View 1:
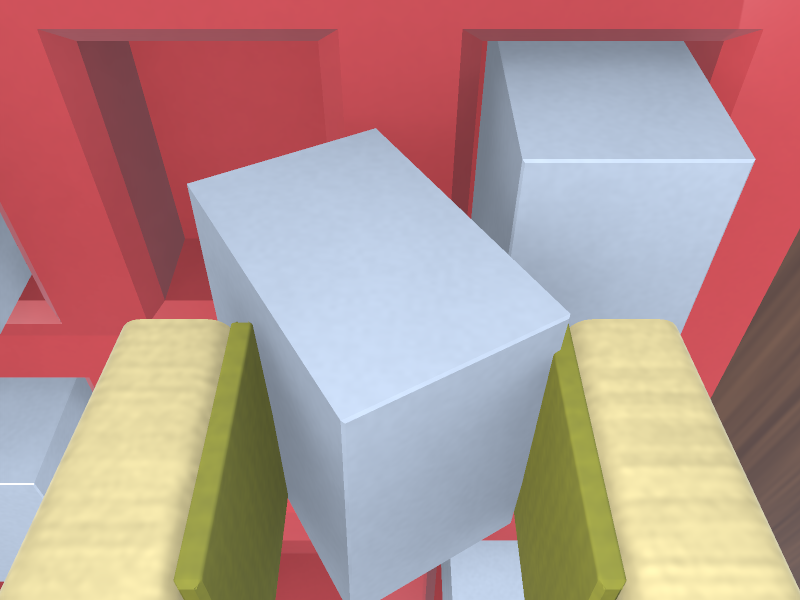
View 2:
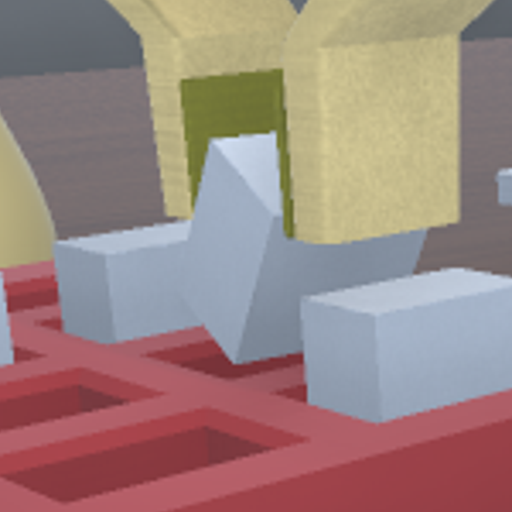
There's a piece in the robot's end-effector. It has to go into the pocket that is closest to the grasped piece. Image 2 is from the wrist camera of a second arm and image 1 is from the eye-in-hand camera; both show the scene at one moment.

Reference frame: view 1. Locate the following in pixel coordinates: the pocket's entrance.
[226, 203]

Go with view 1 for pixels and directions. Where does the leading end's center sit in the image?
[298, 277]

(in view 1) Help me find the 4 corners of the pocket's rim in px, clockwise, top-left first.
[69, 51], [316, 51], [339, 312], [161, 312]

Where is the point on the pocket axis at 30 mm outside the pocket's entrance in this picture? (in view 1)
[154, 461]

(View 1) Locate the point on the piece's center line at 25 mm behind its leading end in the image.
[436, 469]

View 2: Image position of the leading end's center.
[286, 313]

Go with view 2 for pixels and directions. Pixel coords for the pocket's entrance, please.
[281, 345]

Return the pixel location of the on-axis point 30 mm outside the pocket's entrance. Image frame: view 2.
[264, 148]

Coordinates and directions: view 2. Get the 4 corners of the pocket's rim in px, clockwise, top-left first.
[157, 354], [325, 319], [403, 337], [232, 375]

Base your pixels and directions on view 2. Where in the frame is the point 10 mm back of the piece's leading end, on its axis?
[301, 260]

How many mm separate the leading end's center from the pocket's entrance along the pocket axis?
6.8 mm

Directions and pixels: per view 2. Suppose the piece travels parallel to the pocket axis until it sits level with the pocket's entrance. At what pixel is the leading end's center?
[289, 357]

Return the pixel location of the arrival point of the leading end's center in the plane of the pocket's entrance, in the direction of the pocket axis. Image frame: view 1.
[304, 232]

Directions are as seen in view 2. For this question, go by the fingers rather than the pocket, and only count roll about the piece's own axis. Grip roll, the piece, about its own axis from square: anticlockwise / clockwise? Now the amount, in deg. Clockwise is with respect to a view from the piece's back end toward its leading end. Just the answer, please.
clockwise, 2 deg

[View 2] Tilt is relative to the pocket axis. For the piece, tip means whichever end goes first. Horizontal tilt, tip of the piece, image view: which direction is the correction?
Right

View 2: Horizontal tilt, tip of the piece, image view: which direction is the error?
Left

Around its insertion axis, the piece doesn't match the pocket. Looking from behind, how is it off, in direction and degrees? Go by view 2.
Clockwise by 2°

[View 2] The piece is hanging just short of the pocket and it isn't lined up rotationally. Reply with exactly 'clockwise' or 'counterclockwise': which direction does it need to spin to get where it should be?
counterclockwise

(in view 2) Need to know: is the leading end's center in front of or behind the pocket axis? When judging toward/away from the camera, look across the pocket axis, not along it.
in front

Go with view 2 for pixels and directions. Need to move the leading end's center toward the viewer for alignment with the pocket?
no

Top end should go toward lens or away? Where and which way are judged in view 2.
away

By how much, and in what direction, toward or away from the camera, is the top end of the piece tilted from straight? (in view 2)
27° toward the camera

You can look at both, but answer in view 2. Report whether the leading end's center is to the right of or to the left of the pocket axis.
right

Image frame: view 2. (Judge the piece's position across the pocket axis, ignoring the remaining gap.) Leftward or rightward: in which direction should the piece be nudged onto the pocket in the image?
Leftward

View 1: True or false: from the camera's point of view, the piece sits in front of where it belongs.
False

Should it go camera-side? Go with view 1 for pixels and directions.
Yes.
